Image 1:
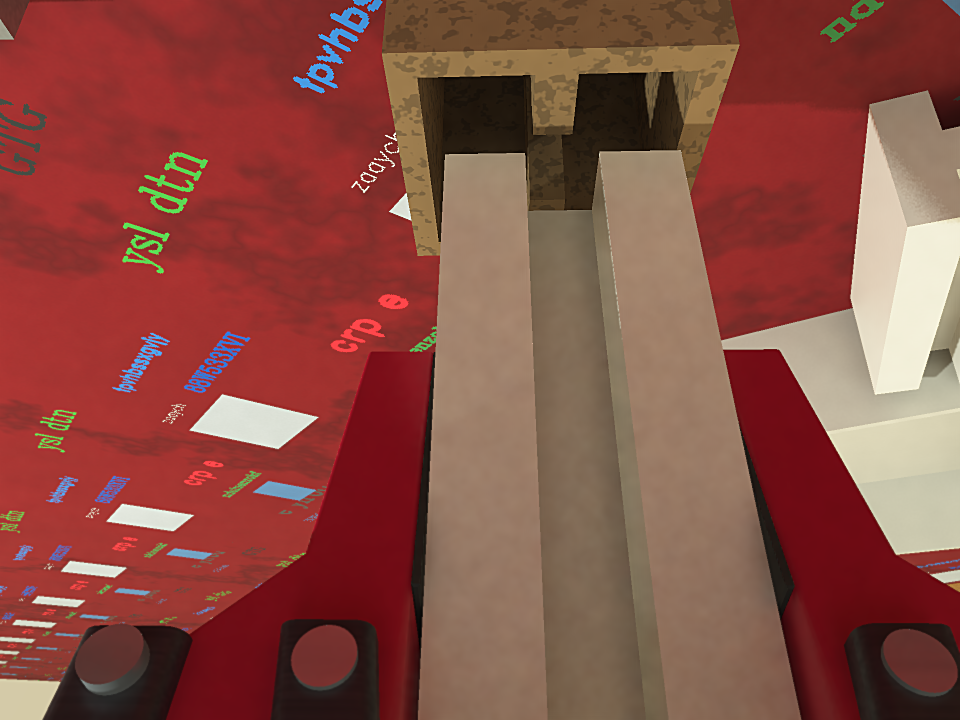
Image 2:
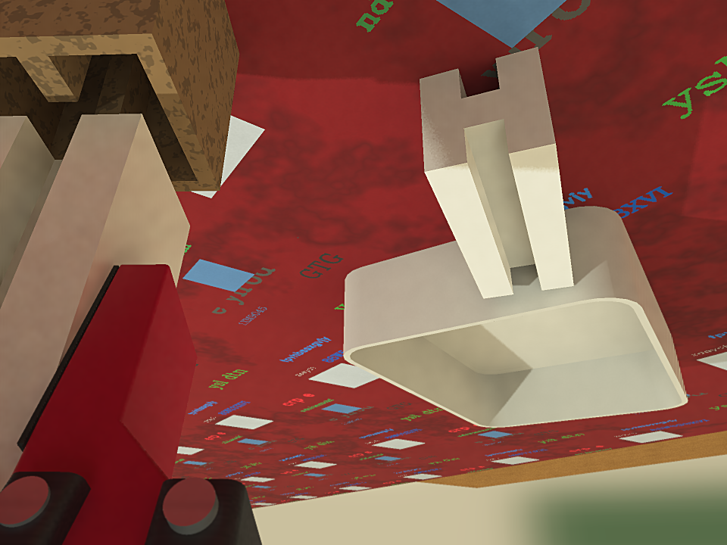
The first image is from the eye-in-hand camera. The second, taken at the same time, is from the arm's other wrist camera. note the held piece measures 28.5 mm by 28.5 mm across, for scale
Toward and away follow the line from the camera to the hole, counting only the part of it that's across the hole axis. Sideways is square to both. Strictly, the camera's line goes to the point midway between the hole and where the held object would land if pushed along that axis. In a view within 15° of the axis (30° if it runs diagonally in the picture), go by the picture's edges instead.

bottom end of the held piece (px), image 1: [555, 234]
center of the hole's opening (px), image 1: [549, 169]
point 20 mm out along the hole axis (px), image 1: [555, 296]
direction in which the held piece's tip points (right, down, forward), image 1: [0.01, -0.82, 0.57]
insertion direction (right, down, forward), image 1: [0.01, -0.89, 0.46]
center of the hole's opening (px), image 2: [81, 127]
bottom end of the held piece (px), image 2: [90, 177]
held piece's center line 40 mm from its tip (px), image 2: [13, 384]
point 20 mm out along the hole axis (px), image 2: [53, 224]
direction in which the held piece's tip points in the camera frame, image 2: [0.01, -0.82, 0.57]
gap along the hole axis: 6.8 mm
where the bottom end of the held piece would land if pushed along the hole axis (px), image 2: [98, 147]
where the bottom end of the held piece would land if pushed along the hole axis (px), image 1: [553, 194]

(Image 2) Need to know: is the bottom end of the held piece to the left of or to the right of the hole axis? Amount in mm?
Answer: right, 3.6 mm

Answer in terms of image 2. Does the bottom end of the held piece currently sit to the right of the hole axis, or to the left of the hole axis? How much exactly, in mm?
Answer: right, 3.6 mm

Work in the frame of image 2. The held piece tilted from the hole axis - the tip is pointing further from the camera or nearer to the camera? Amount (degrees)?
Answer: further, 6 deg

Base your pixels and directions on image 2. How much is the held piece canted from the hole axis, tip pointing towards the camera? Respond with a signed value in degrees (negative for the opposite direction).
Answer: -6

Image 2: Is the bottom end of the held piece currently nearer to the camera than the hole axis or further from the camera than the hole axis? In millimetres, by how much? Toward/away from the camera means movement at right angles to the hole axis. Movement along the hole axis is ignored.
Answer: further, 4.1 mm

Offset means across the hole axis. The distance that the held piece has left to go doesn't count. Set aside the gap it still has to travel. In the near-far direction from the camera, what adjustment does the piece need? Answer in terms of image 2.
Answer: Move it nearer the camera.

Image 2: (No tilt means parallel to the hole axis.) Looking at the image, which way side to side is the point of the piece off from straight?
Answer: Right

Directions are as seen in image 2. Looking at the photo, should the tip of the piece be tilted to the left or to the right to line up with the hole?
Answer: To the left.

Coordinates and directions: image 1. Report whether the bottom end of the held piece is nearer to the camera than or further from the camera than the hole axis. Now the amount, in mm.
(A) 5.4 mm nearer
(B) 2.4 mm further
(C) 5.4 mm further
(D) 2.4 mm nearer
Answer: C
